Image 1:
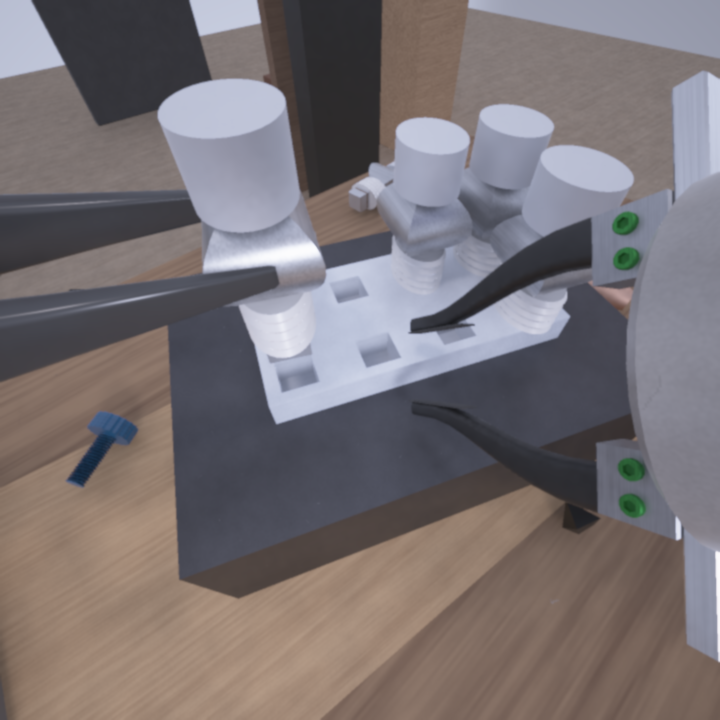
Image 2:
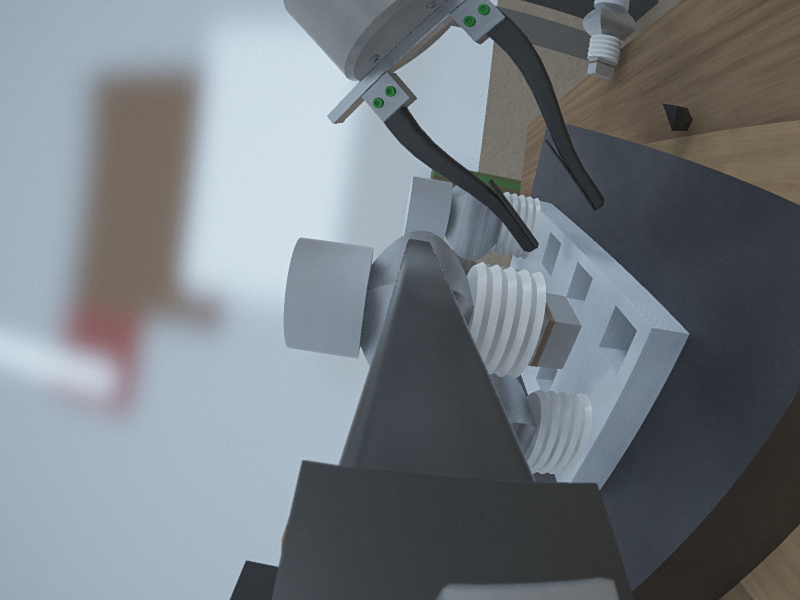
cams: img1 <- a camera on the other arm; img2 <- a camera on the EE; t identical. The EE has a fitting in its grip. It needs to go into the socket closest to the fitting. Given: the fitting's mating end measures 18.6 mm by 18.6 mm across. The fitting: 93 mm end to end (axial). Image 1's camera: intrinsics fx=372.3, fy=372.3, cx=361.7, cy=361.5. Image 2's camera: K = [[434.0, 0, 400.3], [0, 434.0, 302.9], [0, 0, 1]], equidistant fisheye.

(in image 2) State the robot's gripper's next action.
Turn the fitting 4 degrees counterclockwise, as seen from its tail end. Then slide it straight in.
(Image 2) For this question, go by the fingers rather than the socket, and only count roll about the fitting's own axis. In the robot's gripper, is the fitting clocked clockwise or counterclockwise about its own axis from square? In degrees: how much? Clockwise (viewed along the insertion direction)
clockwise, 1 degree
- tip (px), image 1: (288, 344)
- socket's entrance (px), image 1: (296, 372)
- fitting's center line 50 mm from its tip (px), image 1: (262, 250)
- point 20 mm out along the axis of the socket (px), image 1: (289, 346)
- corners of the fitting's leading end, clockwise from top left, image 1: (266, 333), (304, 326), (311, 354), (271, 363)
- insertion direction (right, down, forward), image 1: [0.02, 0.60, 0.80]
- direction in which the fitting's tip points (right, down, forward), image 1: [0.02, 0.60, 0.80]
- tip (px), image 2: (565, 332)
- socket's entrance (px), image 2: (616, 339)
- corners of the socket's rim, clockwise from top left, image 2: (615, 304), (637, 330), (616, 375), (598, 346)
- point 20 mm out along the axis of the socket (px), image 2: (570, 333)
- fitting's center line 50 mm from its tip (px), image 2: (426, 312)
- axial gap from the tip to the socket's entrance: 22.0 mm
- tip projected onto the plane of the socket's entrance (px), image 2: (616, 339)
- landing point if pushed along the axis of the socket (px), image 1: (296, 372)
